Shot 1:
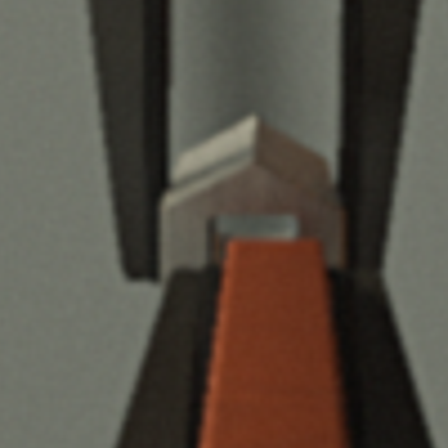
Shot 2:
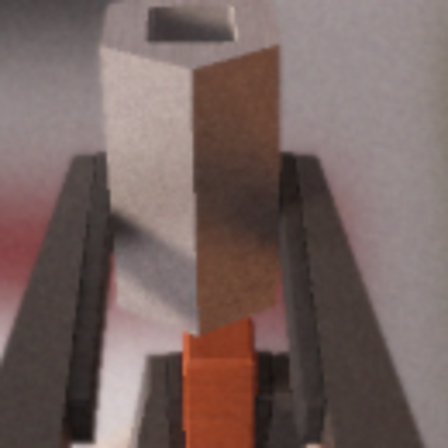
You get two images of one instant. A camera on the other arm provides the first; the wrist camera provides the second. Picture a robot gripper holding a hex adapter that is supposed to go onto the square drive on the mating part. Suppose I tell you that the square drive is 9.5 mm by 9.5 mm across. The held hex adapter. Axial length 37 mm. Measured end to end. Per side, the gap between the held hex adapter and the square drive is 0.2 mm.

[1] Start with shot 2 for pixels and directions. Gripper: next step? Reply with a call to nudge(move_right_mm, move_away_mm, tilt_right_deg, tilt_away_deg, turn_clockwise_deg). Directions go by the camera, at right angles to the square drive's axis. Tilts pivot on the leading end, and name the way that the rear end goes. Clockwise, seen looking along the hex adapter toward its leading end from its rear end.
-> nudge(2.7, -0.5, 1, -3, 0)

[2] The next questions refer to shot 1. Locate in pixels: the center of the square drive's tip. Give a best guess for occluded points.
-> [276, 282]

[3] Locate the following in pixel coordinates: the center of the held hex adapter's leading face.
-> [251, 259]

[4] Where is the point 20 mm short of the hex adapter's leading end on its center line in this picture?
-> [253, 223]

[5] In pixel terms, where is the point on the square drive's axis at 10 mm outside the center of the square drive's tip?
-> [276, 255]

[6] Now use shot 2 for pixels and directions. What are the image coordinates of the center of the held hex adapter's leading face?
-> [197, 281]

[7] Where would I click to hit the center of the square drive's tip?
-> [219, 337]

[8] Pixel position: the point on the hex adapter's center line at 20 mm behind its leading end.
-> [194, 153]

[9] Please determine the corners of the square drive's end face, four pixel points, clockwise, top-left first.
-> [188, 317], [248, 317], [251, 358], [188, 359]

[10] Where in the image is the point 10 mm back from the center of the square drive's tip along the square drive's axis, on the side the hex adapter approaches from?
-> [219, 284]

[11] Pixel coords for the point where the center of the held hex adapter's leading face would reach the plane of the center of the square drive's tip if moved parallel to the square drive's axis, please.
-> [198, 335]

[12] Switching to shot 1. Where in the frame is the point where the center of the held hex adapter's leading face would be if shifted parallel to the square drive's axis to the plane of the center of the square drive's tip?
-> [249, 286]

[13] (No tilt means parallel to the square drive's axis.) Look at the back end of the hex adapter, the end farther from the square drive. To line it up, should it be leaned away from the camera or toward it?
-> Toward it

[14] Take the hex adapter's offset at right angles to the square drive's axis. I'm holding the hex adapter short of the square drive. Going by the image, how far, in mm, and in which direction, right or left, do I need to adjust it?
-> 2.7 mm, right
